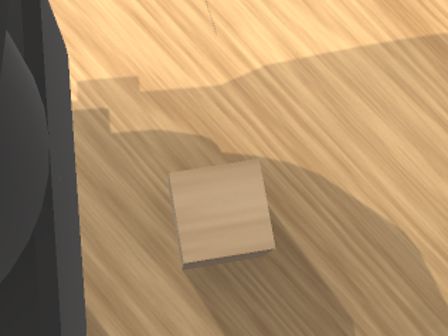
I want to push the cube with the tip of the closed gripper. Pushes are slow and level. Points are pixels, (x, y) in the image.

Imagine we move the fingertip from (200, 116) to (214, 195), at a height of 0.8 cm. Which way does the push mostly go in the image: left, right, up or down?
down

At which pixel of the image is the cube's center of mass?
(218, 217)

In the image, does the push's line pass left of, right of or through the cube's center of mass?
Through it

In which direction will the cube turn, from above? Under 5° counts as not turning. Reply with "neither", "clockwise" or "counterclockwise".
neither
